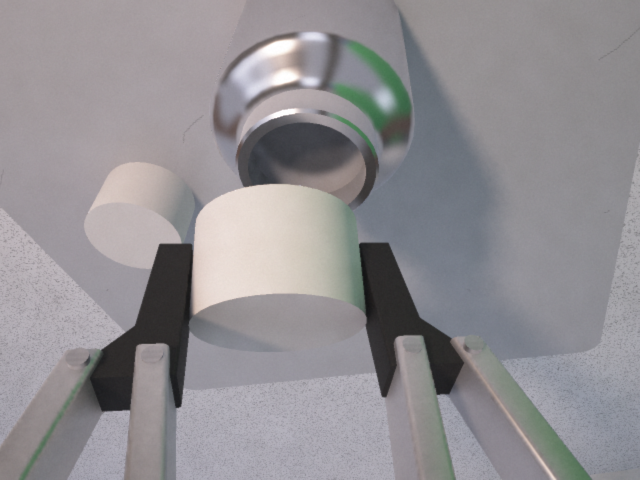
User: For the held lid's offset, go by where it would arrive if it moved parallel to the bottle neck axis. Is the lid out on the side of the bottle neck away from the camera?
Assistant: Yes
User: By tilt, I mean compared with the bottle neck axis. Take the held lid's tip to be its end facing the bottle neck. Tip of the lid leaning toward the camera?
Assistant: Yes
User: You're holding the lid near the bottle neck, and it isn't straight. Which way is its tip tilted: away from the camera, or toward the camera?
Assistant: toward
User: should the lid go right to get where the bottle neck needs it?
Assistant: yes
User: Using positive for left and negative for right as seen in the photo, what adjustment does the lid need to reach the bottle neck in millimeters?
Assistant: -6.6 mm
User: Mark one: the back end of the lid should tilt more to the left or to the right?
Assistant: left
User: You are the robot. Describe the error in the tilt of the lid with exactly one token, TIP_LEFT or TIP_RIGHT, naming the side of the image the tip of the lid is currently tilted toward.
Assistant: TIP_LEFT
